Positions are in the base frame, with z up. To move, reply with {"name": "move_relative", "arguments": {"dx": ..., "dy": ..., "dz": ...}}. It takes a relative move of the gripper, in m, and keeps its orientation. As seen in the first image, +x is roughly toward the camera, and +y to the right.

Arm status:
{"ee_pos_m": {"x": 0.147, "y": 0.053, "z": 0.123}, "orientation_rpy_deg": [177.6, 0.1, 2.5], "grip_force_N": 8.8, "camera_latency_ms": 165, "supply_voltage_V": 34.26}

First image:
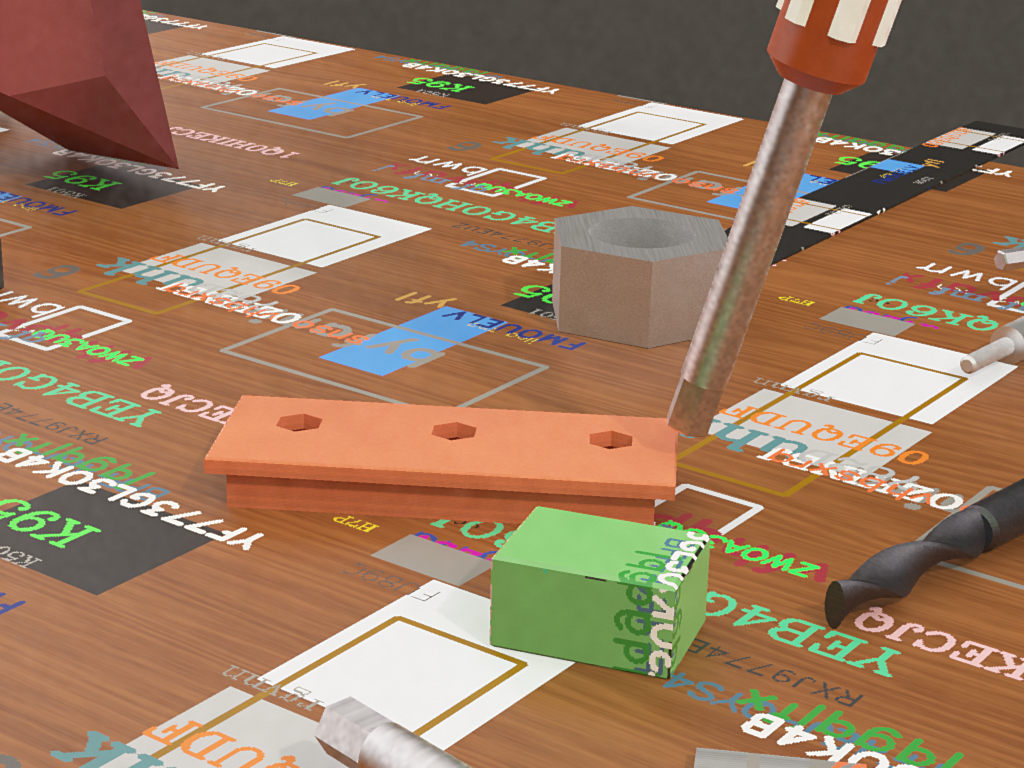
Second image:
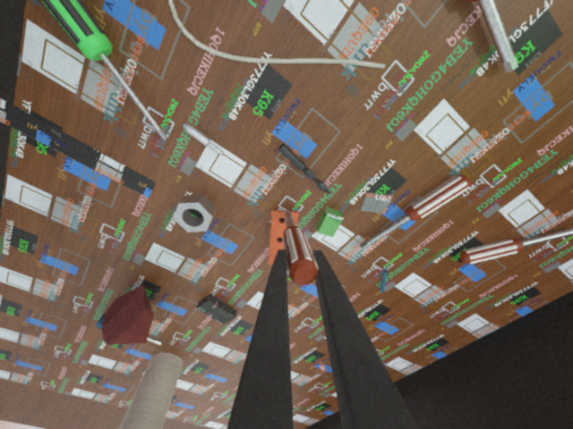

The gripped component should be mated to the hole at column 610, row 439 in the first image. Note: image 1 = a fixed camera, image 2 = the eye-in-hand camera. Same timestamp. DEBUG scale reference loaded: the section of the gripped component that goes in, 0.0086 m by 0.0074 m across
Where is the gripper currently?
{"x": 0.147, "y": 0.053, "z": 0.123}
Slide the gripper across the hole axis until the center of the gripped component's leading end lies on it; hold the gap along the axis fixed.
{"name": "move_relative", "arguments": {"dx": -0.005, "dy": -0.014, "dz": 0.000}}
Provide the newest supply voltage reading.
34.26 V
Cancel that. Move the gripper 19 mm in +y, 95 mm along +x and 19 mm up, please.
{"name": "move_relative", "arguments": {"dx": 0.095, "dy": 0.019, "dz": 0.019}}
